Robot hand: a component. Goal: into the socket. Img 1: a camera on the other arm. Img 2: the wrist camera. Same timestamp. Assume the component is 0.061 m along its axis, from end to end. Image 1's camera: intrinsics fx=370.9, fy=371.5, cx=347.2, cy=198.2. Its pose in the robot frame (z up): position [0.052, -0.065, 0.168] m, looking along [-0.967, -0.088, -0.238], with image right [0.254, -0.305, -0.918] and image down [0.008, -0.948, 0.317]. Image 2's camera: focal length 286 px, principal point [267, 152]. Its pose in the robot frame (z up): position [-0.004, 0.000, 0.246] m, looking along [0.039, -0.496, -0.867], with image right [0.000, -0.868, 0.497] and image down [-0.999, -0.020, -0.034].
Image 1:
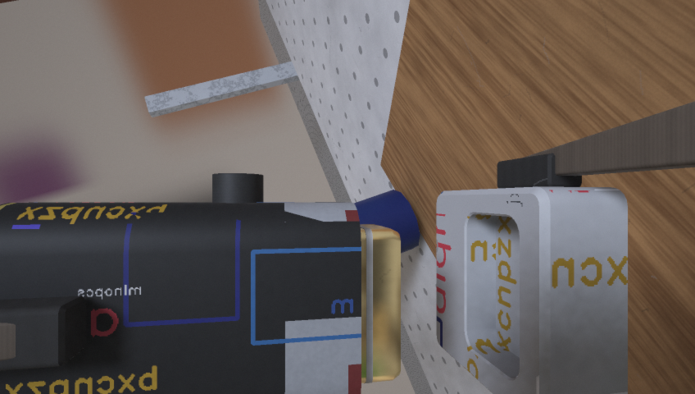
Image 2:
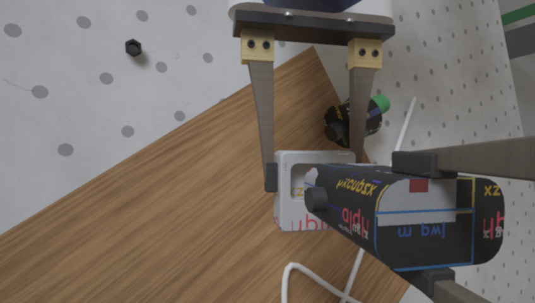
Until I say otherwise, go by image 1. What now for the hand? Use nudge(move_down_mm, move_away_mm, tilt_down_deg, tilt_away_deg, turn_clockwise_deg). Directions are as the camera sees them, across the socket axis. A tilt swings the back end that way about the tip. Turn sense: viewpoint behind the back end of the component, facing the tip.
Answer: nudge(-0.2, 0.8, 0, 0, 0)
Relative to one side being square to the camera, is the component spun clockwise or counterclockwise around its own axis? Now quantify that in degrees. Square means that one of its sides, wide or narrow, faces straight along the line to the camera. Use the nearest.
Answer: clockwise, 15 deg
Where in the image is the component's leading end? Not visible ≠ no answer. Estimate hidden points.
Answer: [388, 295]
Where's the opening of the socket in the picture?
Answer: [488, 288]
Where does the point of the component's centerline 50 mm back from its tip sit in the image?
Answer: [98, 309]
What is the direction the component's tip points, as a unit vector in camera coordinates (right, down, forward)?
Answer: [0.98, 0.00, 0.19]
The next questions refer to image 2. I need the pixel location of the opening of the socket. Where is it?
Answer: [318, 182]
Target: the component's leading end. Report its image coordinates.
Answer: [336, 186]
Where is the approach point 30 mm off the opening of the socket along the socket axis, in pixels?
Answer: [344, 191]
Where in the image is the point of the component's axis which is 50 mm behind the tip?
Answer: [413, 212]
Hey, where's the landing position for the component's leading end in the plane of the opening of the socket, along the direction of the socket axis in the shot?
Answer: [318, 180]
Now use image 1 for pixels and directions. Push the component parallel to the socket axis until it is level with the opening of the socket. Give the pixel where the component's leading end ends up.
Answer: [490, 289]
